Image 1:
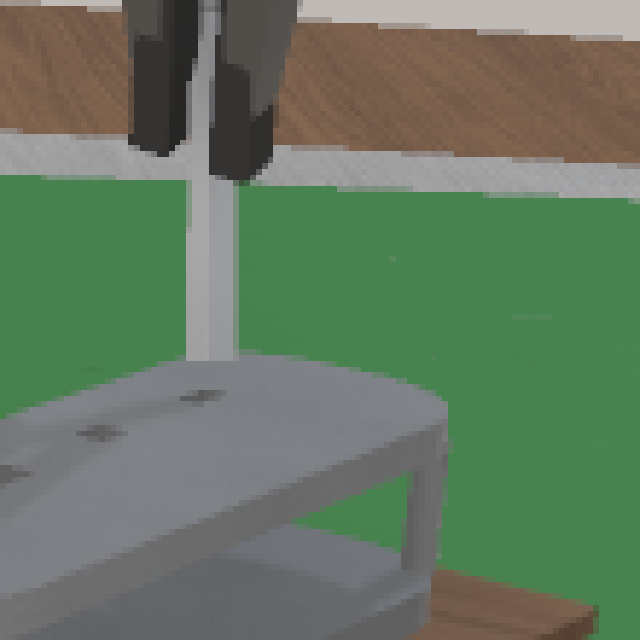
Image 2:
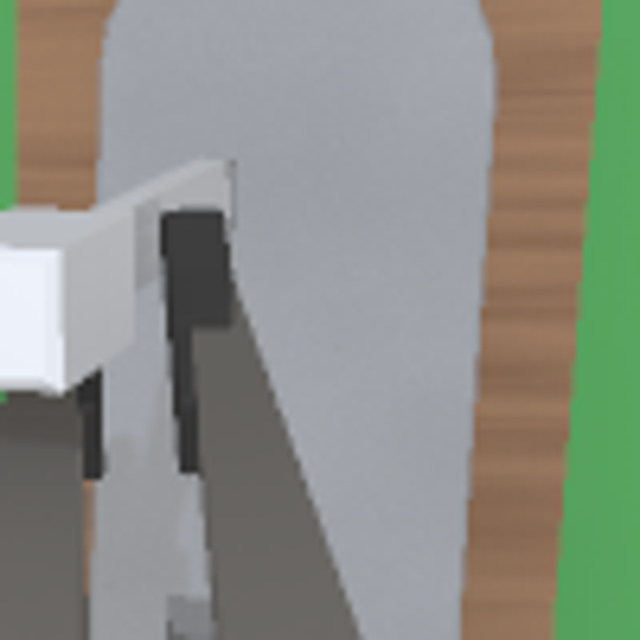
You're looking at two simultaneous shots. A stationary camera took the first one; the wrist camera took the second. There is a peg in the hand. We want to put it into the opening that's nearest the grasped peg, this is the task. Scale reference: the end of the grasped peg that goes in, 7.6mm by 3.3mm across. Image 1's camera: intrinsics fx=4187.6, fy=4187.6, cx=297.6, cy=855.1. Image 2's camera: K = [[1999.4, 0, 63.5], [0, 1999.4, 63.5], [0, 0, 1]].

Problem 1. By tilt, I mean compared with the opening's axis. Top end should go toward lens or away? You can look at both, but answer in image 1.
toward
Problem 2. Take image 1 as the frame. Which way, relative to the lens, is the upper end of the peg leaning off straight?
Away from the lens
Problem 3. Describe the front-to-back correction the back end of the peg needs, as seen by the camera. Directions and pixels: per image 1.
Leaning toward the camera
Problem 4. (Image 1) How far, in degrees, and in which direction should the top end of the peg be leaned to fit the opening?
5° to the right
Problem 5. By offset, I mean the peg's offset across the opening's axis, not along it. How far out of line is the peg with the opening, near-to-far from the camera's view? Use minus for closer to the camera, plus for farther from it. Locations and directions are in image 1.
+1.4 mm
